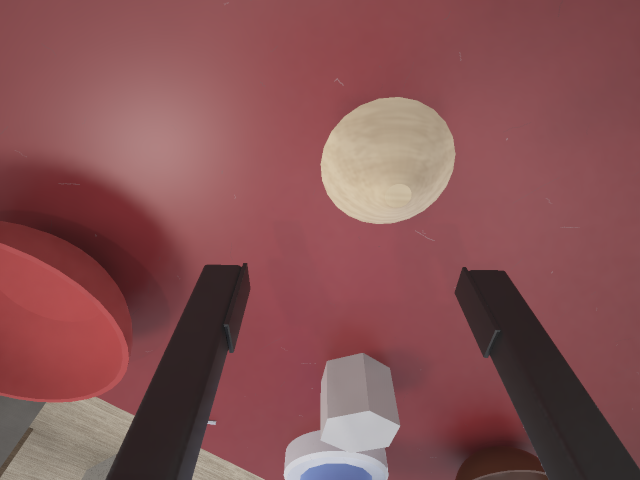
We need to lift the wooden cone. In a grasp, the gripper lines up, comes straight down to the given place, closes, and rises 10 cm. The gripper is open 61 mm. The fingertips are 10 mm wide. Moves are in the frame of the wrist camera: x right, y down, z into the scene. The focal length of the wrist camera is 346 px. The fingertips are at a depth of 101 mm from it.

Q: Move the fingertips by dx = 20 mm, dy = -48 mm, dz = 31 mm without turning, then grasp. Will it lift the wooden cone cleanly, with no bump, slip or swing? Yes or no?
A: No

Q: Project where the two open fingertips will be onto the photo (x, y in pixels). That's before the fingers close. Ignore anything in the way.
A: (317, 142) and (477, 145)

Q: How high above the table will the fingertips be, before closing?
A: 19 mm

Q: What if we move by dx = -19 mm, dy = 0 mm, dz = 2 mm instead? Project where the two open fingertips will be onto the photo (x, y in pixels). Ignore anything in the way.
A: (187, 275) and (392, 279)

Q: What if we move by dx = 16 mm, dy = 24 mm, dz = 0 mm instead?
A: (304, 358) and (513, 363)

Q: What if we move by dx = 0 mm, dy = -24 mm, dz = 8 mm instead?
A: (254, 198) and (447, 202)

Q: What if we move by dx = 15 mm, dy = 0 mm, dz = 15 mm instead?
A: (303, 271) and (485, 274)

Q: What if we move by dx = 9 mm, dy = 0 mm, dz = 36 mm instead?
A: (289, 266) and (442, 269)

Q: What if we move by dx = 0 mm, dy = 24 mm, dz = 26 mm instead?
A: (263, 334) and (430, 337)

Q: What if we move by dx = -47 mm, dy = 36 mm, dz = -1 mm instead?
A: (85, 398) and (295, 402)

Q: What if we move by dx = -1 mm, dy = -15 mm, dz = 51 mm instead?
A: (270, 228) and (408, 231)
